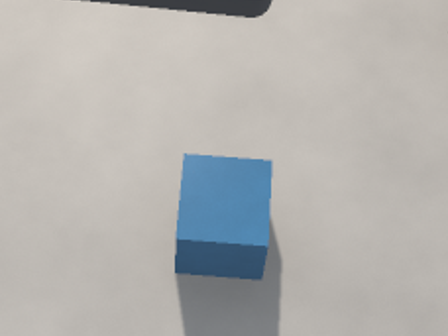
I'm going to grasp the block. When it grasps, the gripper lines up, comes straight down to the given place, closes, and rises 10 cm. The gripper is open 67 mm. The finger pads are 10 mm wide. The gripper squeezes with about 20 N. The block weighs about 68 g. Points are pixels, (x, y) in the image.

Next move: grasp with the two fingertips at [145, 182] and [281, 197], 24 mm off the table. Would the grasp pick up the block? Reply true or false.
true
